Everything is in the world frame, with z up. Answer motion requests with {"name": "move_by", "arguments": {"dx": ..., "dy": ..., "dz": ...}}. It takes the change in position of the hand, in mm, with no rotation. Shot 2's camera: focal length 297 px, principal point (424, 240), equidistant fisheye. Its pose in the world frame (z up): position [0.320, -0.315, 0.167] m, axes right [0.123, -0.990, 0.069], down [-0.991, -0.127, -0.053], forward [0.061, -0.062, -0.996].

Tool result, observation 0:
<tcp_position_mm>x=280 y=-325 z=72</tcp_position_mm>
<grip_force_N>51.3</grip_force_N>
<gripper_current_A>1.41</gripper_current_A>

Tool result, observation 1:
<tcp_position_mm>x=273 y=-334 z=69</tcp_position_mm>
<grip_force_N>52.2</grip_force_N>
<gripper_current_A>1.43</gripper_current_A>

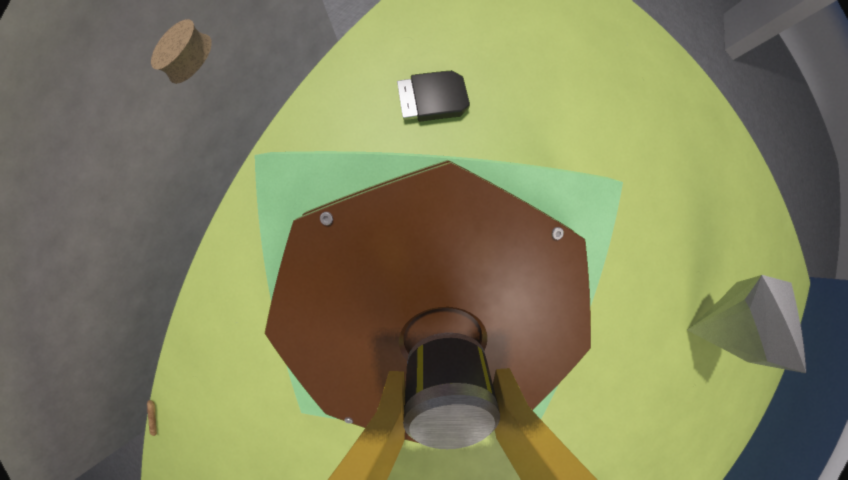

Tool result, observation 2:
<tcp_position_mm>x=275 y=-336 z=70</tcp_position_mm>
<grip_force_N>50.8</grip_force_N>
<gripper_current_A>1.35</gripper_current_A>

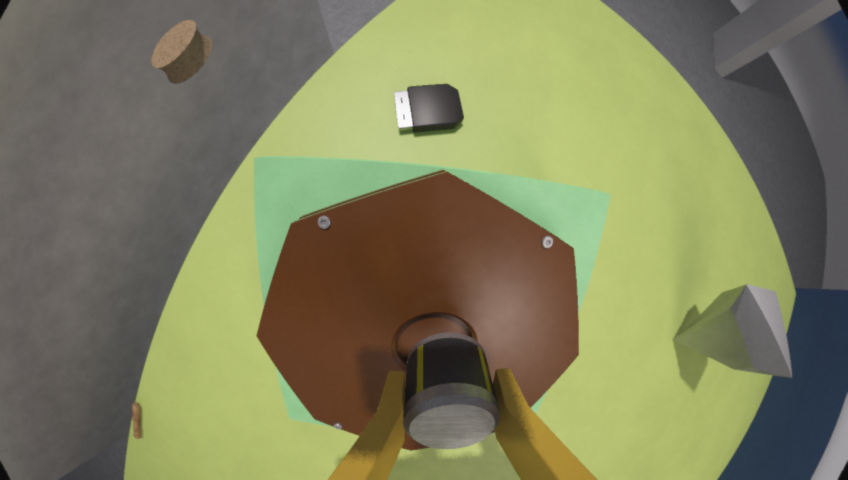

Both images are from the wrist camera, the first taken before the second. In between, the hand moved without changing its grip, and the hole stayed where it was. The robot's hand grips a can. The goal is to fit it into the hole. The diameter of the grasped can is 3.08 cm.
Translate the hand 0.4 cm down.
{"name": "move_by", "arguments": {"dx": 0, "dy": 0, "dz": -4}}
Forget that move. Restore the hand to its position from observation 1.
{"name": "move_by", "arguments": {"dx": -2, "dy": 2, "dz": -1}}
